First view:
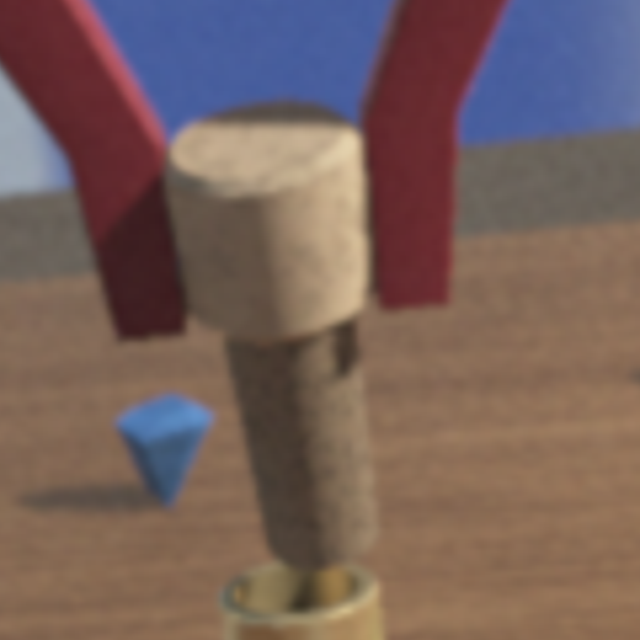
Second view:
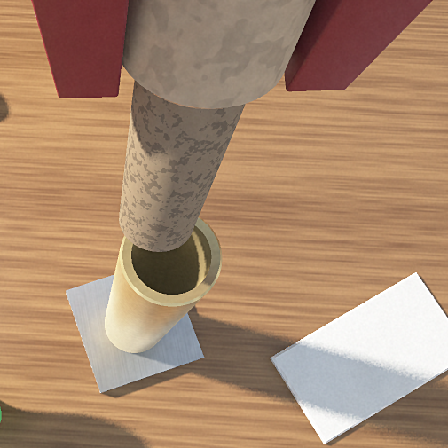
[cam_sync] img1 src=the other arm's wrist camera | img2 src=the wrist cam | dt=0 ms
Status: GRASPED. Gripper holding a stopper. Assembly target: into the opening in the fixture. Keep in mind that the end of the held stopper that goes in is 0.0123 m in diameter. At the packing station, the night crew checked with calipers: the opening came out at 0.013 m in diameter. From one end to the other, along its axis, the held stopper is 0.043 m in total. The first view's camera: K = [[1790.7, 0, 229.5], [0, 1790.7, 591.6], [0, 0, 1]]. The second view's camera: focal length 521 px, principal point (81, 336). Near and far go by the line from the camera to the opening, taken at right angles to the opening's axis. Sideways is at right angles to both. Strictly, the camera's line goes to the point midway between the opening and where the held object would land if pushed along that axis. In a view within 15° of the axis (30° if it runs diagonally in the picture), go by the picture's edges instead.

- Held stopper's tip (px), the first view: (322, 535)
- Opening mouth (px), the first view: (296, 588)
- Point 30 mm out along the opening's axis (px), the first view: (264, 305)
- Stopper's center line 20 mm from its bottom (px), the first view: (294, 366)
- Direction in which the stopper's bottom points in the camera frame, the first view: [0.16, 0.77, 0.62]
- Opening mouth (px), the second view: (171, 255)
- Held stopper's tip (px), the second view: (156, 220)
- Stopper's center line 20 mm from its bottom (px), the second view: (184, 112)
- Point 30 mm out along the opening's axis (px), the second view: (218, 168)
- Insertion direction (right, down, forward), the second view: [0.00, 0.15, 0.99]
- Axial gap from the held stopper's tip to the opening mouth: 7 mm
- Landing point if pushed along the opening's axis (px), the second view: (150, 235)
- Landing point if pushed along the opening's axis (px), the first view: (328, 598)

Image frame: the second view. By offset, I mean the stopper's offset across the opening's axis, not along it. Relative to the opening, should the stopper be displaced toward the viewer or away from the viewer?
Toward the viewer

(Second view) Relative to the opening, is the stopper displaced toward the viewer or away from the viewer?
Away from the viewer

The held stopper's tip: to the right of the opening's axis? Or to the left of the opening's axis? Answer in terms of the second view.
Left

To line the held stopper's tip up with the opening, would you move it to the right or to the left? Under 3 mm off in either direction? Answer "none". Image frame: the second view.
Right

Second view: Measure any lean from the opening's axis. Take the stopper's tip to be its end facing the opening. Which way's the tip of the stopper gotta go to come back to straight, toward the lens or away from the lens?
Away

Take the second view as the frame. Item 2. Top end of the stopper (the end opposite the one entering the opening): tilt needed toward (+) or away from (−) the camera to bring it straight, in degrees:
15°

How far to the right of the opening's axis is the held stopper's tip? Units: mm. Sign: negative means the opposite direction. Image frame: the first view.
3

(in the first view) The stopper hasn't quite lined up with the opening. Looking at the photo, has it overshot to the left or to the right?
It has overshot to the right.
